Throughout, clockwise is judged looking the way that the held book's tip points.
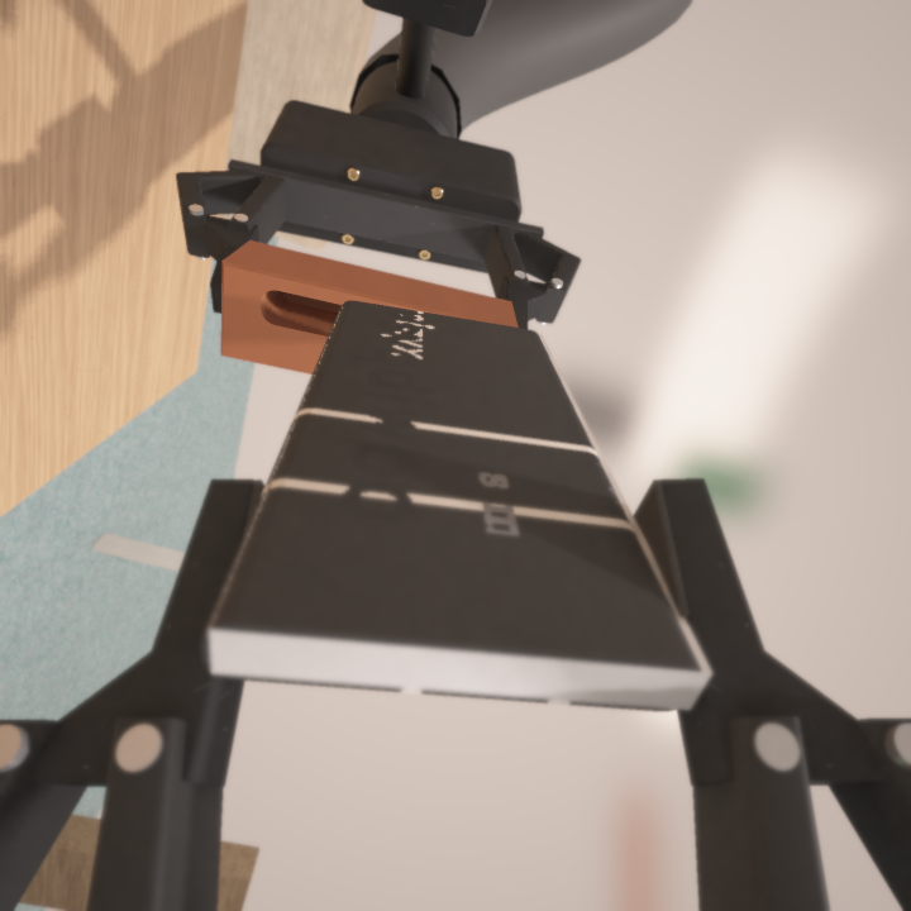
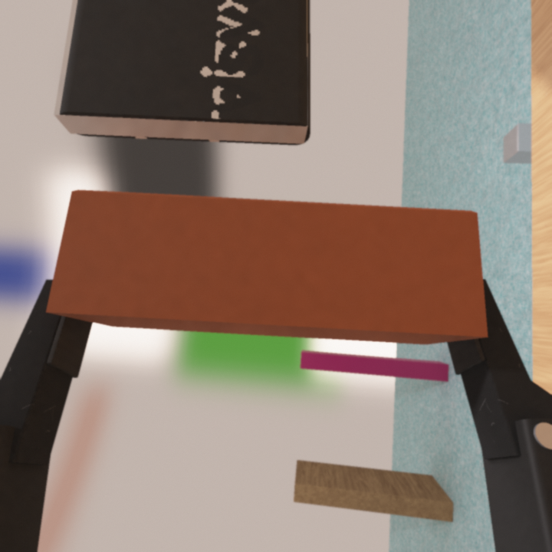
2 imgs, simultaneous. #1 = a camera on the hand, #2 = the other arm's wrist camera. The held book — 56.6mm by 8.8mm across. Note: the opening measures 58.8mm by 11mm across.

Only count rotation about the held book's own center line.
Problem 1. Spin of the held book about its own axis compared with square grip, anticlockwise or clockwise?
clockwise
